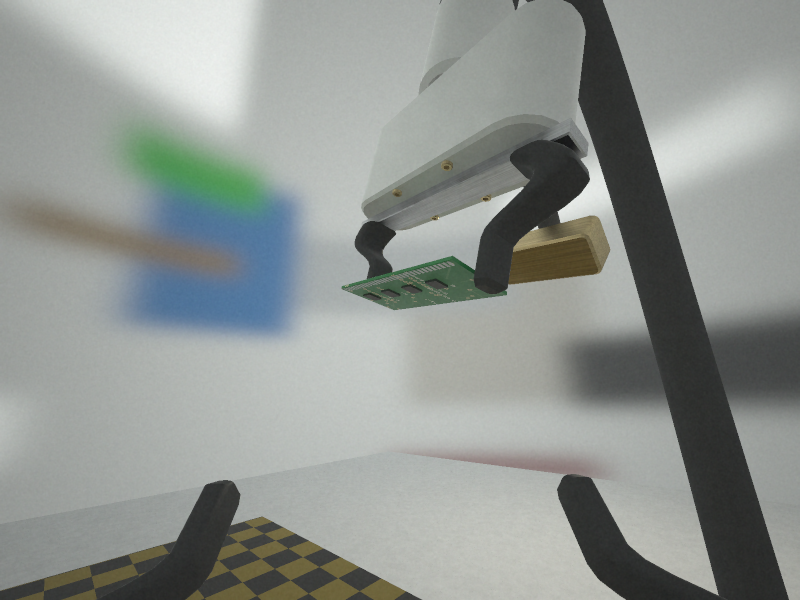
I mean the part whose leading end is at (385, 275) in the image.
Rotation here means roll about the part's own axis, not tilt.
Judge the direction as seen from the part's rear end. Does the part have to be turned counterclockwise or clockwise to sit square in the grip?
counterclockwise
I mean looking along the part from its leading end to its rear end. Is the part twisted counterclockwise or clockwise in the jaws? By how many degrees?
counterclockwise, 5°
